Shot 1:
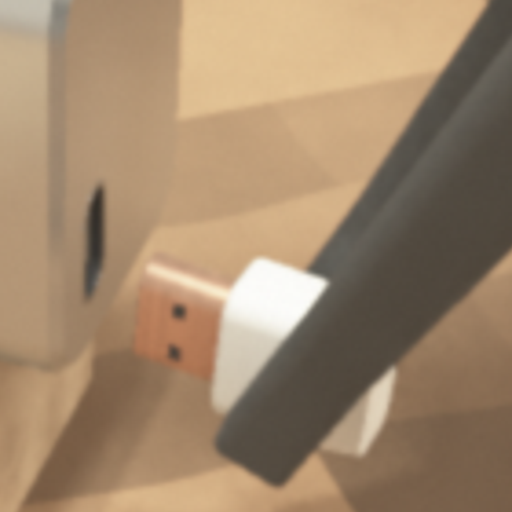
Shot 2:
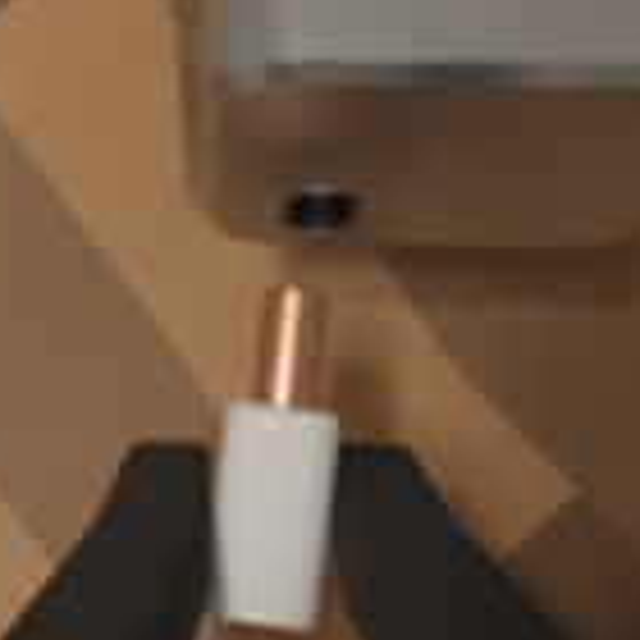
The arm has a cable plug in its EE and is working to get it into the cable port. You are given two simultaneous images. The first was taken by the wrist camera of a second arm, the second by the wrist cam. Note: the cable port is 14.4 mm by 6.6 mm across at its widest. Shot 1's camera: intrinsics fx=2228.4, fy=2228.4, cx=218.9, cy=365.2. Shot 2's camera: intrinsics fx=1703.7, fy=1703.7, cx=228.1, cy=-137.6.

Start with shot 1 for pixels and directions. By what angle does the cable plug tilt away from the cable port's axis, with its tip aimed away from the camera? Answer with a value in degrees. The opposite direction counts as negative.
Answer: 3
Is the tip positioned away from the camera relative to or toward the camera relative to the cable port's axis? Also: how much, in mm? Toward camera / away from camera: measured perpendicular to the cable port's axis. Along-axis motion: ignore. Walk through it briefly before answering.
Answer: Shot 1: tip at [146, 303], cable port at [94, 242]
Shot 2: tip at [294, 297], cable port at [320, 211]
Let g be the gap along the axis, d the offset away from shot 1's camera, and s the offset downward in shot 1
s ≈ 5.5 mm
In shot 1 it looks 7.4 mm out along the axis: 0.97 g + 0.26 d = 7.4
In shot 2 it looks -2.7 mm across the axis (right is positive): 0.75 d - 0.66 s = -2.7
Solving: g = 7.3 mm, d = 1.2 mm
So: away, 1.2 mm
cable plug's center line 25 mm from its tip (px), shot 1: [345, 374]
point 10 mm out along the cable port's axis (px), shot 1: [176, 260]
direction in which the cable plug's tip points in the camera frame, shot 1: [-0.91, -0.33, 0.25]
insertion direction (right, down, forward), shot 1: [-0.96, -0.22, 0.20]
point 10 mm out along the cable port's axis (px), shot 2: [322, 315]
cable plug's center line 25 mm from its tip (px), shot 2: [265, 568]
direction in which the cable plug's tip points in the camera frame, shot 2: [0.13, -0.92, 0.38]
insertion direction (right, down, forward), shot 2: [0.01, -0.90, 0.43]
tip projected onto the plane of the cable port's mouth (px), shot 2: [294, 224]
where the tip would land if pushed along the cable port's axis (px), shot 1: [86, 289]
